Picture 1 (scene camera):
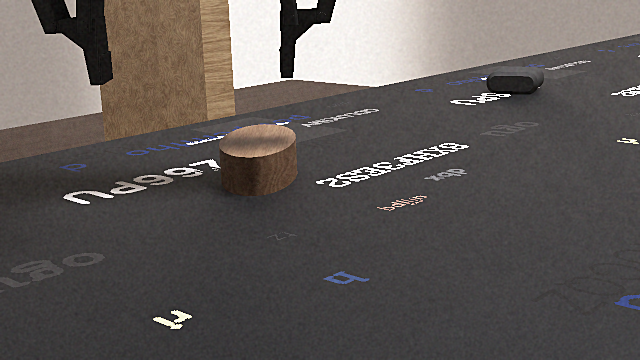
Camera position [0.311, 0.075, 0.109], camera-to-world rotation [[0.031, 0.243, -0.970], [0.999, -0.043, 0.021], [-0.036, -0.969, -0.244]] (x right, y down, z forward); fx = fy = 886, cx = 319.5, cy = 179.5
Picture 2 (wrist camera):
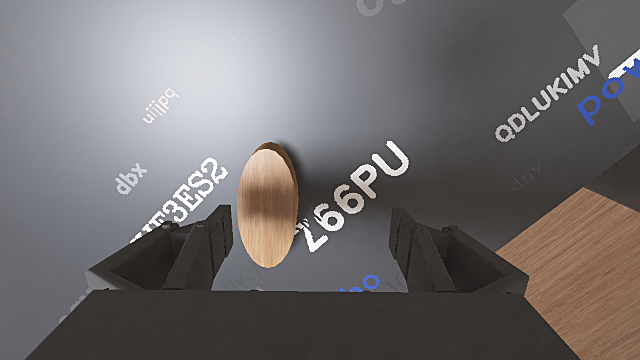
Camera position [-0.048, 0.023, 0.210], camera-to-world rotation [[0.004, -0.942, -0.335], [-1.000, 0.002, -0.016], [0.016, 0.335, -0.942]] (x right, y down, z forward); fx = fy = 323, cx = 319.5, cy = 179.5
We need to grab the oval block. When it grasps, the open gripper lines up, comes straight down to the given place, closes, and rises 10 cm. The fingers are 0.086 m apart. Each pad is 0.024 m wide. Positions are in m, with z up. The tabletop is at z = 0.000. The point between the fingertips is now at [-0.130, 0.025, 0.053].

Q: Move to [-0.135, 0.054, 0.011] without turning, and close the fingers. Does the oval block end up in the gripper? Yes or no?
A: Yes

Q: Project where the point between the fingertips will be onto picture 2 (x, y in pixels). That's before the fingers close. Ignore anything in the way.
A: [269, 203]

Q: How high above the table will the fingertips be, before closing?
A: 0.011 m
